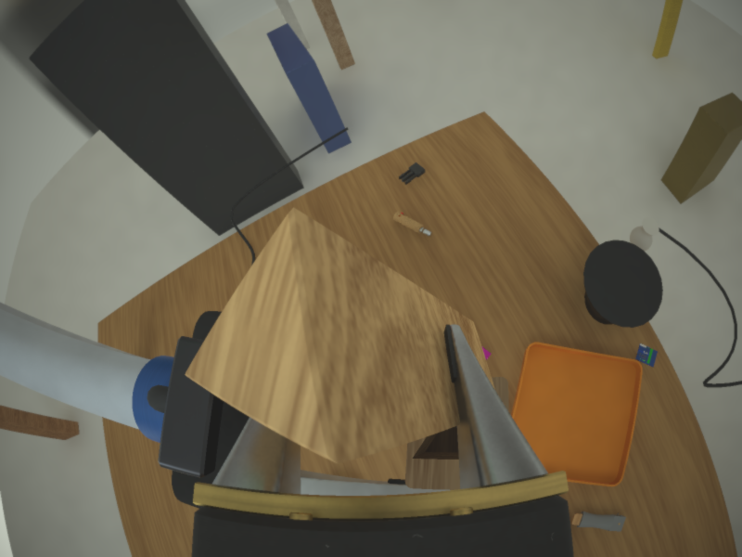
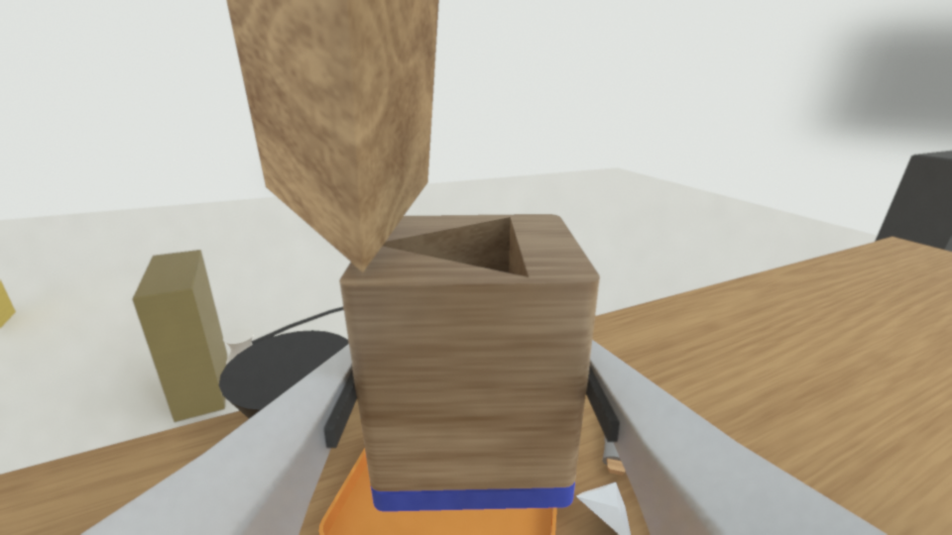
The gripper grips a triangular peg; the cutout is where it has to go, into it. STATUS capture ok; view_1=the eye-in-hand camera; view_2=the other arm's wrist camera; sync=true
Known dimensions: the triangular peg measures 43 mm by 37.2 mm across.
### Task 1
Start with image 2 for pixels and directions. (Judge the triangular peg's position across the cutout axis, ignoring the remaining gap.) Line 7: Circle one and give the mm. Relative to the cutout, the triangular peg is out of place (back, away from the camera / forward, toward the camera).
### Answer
Back, away from the camera, 6.1 mm
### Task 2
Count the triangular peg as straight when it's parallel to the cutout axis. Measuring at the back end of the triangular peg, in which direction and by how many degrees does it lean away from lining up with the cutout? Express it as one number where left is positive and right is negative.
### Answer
-5°
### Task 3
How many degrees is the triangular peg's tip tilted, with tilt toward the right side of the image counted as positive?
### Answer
-5°
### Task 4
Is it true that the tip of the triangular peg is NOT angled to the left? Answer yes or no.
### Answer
no
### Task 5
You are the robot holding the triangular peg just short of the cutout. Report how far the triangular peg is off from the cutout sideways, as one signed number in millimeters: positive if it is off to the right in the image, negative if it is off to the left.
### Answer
-28.7 mm
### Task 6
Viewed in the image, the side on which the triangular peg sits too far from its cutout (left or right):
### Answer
Left
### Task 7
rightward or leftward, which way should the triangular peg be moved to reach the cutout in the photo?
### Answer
rightward
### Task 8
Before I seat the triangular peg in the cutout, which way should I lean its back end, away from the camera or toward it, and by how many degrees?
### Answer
Away from the camera, by 17 degrees.
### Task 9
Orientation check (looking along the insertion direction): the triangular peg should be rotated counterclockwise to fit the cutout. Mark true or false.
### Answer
True
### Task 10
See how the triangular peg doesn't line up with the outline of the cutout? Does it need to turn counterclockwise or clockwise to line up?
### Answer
counterclockwise
